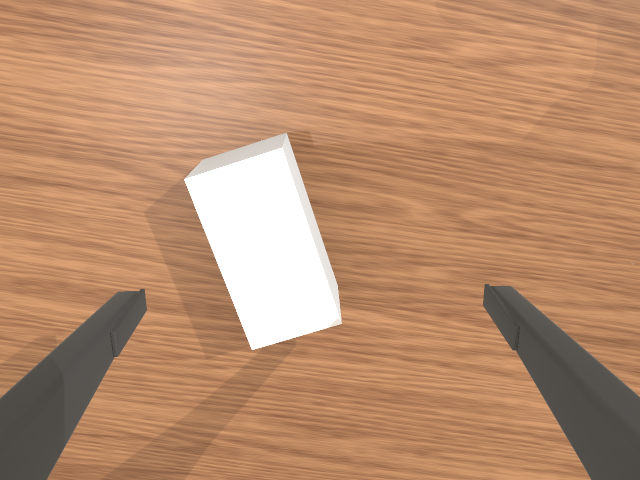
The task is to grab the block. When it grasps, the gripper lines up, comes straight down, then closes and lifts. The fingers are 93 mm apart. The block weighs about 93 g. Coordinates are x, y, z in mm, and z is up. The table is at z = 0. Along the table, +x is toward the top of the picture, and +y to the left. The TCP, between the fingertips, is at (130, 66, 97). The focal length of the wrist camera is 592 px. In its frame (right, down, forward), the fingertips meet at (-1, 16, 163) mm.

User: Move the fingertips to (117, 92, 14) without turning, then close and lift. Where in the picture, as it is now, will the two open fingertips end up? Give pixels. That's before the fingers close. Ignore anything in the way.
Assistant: (139, 247) and (363, 244)

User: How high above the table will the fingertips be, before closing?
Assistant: 14 mm

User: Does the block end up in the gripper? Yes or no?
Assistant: Yes
